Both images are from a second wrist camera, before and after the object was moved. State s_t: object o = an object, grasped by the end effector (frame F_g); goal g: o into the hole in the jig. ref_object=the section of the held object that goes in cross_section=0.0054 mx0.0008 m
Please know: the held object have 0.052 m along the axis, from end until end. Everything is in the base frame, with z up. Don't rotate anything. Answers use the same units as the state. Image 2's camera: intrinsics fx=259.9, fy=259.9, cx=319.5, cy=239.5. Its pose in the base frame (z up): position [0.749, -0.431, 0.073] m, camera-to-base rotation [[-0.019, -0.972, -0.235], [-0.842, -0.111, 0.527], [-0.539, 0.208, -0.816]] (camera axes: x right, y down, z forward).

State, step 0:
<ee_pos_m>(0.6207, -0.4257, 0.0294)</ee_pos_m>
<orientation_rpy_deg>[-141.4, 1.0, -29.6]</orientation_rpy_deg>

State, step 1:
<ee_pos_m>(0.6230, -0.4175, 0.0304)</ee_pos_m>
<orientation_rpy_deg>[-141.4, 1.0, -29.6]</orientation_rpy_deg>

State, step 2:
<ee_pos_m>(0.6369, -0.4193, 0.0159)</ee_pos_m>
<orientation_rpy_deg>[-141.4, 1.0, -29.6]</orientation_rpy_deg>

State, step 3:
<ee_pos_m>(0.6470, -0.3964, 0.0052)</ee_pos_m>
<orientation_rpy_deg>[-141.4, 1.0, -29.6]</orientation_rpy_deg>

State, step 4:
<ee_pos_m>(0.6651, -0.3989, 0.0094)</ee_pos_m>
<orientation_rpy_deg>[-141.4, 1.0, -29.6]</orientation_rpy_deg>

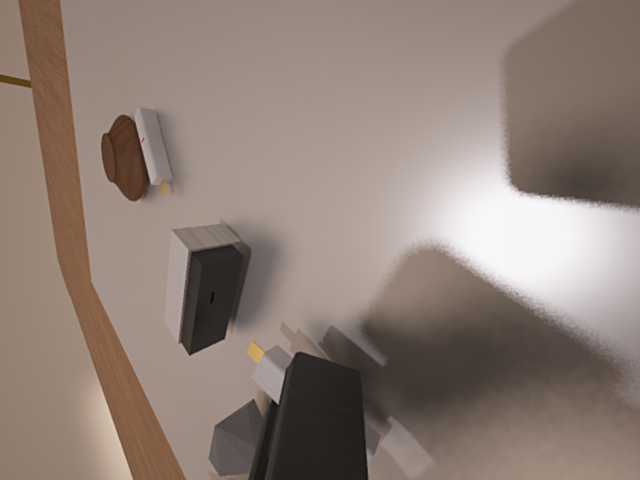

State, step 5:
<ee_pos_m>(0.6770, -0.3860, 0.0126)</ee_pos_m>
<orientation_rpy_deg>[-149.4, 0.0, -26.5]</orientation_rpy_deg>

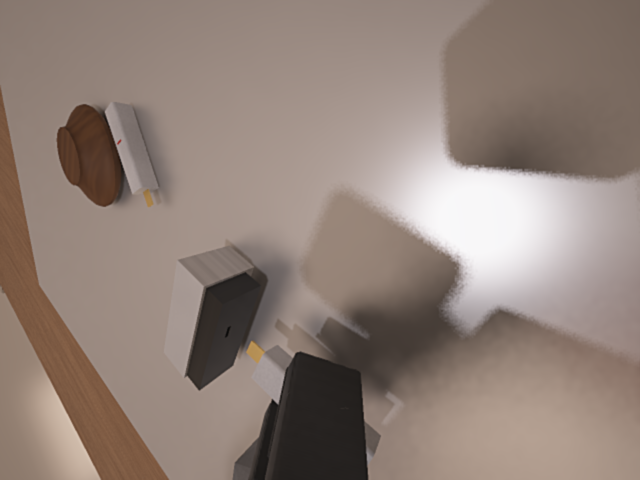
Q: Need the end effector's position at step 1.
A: (0.6230, -0.4175, 0.0304)

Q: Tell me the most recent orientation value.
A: [-149.4, 0.0, -26.5]

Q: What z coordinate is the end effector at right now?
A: 0.0126
